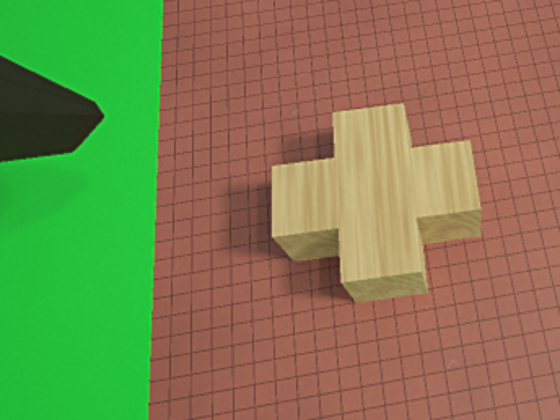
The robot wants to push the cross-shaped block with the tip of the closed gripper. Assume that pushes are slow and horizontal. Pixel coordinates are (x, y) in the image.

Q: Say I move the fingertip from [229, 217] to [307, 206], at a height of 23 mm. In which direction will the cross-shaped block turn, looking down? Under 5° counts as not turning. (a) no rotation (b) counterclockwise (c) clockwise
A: a
